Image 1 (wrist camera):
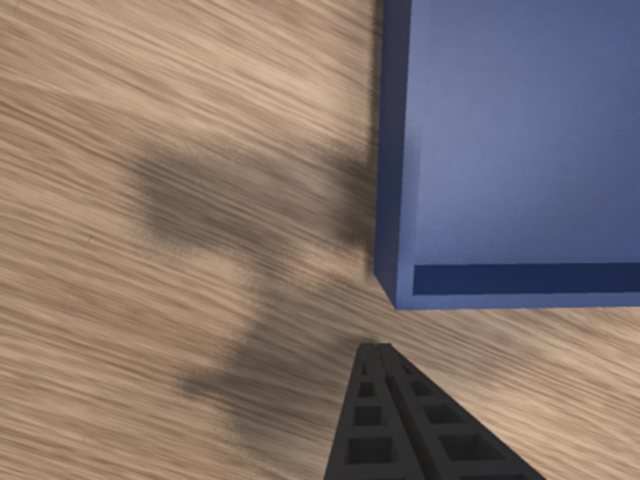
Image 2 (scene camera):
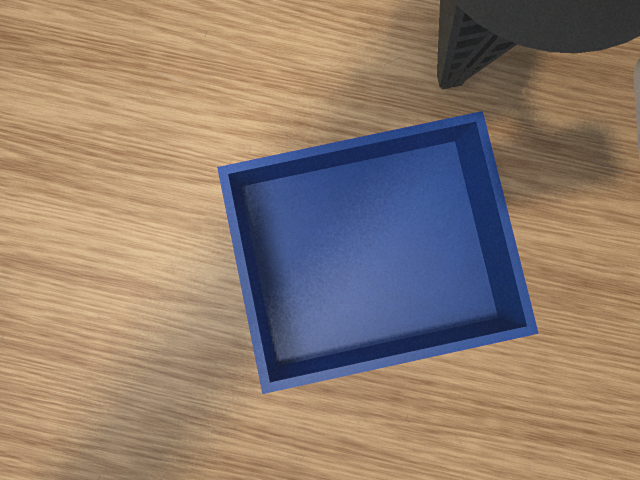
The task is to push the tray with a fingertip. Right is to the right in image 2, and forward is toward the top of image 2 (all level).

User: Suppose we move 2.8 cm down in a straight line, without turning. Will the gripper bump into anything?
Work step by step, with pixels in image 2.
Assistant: Path of the gripper's tip: (449, 79) to (433, 102)
Height above the table: 0.6 cm to -2.2 cm
After 0.7 cm, a finger hits the table at (437, 94).
Answer: Yes
